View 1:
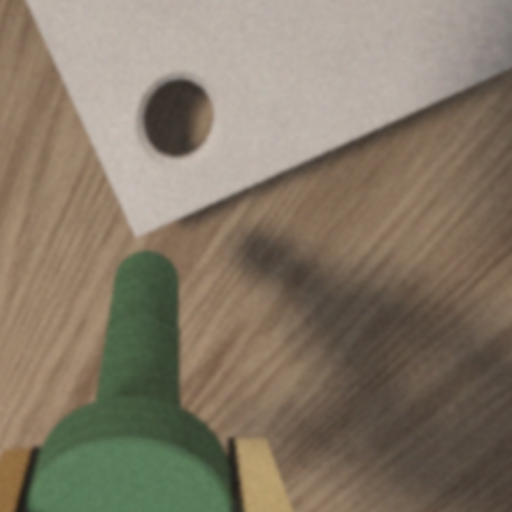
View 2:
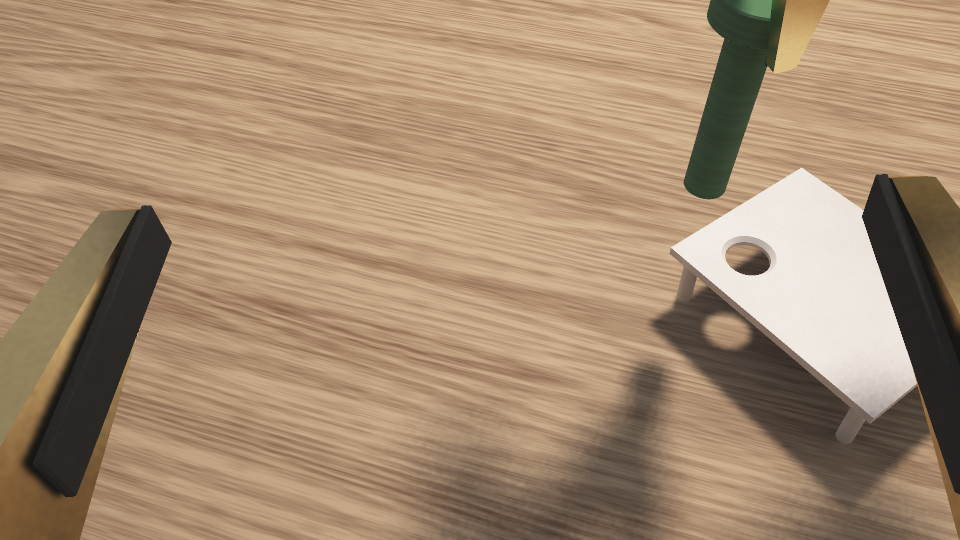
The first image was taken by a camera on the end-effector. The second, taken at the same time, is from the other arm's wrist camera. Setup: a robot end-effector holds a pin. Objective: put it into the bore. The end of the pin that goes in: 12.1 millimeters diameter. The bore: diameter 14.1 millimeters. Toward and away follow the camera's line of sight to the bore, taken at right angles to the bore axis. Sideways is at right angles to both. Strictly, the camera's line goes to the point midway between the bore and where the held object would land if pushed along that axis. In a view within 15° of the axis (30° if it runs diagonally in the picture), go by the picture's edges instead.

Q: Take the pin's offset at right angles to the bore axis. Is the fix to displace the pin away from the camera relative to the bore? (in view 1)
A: No
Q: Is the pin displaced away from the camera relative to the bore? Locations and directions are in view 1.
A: Yes
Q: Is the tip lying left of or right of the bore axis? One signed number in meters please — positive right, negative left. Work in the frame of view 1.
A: -0.006
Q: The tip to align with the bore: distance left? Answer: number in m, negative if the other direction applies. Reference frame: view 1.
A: -0.006
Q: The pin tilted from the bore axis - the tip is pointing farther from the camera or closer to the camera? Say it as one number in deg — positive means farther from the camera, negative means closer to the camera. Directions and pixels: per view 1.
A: 3
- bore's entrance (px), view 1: (178, 122)
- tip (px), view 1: (146, 282)
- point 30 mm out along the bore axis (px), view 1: (180, 182)
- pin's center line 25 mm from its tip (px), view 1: (141, 353)
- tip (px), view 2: (704, 184)
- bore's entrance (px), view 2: (748, 255)
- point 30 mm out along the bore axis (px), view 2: (771, 186)
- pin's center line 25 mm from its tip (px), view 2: (726, 116)
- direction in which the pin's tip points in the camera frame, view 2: [-0.03, 0.67, 0.75]
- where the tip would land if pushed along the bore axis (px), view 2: (688, 252)
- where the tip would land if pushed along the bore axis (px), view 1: (149, 216)
